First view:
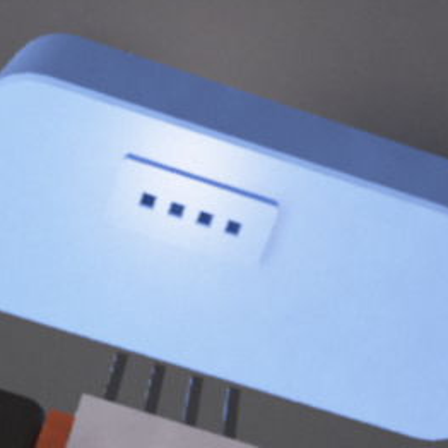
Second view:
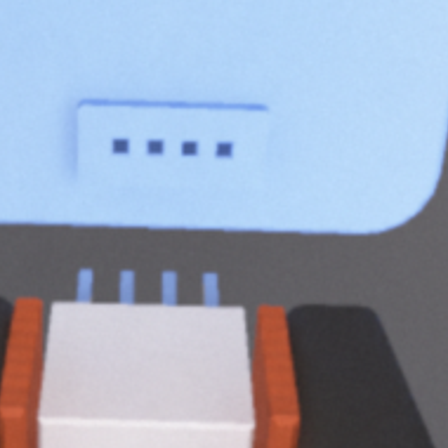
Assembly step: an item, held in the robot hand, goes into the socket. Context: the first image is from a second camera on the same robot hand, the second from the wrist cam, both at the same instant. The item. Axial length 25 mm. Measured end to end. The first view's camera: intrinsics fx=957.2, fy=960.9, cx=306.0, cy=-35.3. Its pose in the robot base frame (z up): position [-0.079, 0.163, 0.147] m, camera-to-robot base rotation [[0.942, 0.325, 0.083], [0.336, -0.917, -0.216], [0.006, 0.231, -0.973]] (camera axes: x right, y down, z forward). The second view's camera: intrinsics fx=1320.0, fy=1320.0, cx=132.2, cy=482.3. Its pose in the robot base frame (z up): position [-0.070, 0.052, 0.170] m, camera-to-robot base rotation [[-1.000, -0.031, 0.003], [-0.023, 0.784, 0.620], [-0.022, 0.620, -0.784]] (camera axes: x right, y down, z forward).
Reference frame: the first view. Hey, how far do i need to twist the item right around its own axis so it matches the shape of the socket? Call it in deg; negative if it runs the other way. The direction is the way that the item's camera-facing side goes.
0
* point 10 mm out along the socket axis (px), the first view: [180, 260]
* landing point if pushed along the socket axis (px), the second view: [151, 142]
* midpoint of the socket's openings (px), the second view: [172, 148]

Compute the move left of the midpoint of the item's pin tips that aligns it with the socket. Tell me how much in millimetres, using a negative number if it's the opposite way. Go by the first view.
+2

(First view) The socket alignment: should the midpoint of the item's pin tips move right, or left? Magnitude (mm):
left, 2 mm
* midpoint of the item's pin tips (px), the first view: [177, 375]
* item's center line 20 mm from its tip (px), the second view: [145, 412]
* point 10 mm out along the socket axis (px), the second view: [172, 192]
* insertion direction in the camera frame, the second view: [0.02, -0.62, 0.78]

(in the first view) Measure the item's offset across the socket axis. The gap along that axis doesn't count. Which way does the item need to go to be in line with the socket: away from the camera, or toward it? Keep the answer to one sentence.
It needs to go toward the camera.

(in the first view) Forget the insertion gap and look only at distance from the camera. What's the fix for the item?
Move it toward the camera.
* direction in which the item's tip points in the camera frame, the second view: [0.02, -0.62, 0.79]
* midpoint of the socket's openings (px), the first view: [190, 214]
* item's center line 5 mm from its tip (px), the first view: [169, 413]
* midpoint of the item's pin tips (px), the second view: [148, 277]
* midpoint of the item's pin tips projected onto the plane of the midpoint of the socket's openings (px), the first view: [206, 224]
